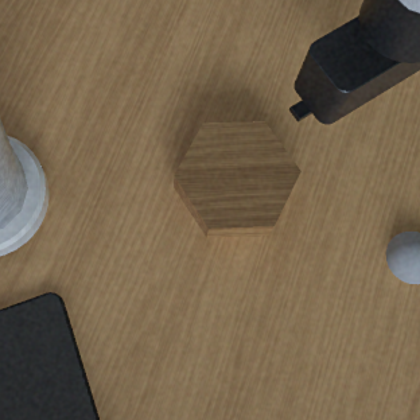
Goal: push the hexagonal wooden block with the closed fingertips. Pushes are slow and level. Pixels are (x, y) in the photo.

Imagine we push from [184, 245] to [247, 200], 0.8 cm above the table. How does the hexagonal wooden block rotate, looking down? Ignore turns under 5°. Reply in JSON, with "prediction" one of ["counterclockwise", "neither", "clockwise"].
{"prediction": "counterclockwise"}
